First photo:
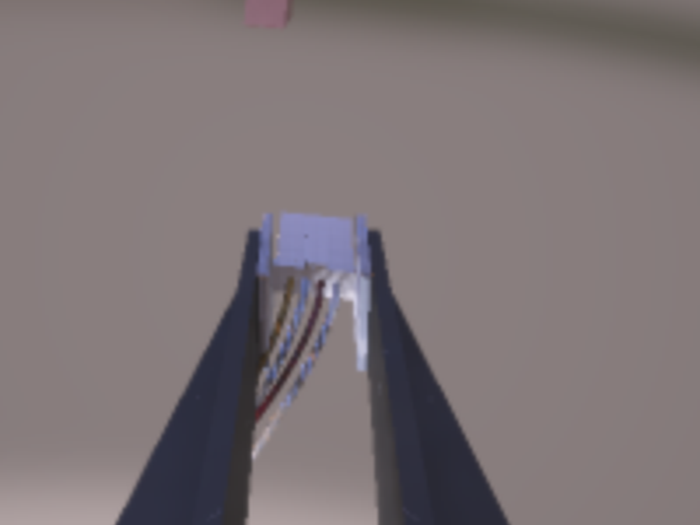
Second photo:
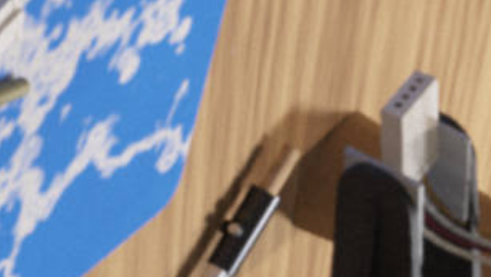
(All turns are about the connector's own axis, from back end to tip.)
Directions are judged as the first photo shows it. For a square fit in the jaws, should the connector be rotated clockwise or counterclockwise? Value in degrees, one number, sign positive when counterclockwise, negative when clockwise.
6
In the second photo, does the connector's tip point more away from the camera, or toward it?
Toward
